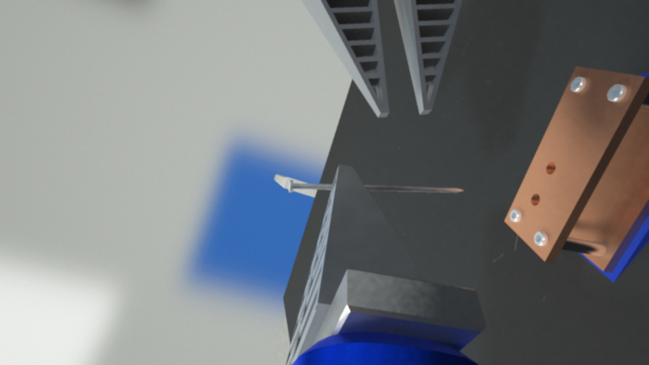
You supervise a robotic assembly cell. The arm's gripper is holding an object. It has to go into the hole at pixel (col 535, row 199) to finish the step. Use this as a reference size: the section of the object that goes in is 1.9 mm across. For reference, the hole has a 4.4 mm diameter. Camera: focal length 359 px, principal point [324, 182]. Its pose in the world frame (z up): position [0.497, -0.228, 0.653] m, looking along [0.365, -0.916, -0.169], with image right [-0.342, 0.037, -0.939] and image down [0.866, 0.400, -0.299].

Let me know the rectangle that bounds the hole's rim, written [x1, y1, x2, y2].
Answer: [531, 193, 539, 205]
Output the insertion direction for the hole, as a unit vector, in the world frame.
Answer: [-0.14, 0.00, -0.99]
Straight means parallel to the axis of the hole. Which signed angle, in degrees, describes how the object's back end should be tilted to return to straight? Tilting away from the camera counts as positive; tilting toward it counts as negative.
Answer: +6°
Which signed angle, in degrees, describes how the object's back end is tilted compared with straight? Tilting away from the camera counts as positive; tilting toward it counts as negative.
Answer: -6°
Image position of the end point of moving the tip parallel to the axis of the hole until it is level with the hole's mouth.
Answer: [525, 201]
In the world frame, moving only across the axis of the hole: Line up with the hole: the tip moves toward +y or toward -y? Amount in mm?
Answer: +y, 4 mm
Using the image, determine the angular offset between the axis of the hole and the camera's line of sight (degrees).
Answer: 53°
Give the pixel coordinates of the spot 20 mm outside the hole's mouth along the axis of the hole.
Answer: [484, 190]
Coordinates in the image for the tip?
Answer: [463, 190]
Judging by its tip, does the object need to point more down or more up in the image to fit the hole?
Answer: down
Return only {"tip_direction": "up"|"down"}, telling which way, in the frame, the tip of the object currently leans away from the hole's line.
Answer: {"tip_direction": "up"}
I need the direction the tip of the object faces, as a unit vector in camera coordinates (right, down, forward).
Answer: [0.98, 0.03, 0.22]
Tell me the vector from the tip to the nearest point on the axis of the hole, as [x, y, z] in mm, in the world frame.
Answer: [-2.9, 4.0, 0.4]
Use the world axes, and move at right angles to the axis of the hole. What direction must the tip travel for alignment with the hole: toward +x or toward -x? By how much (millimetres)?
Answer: -x, 3 mm
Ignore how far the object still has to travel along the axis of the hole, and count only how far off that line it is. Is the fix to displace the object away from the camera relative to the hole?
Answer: No
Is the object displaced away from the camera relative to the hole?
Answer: Yes
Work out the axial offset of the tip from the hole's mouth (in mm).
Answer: 25 mm
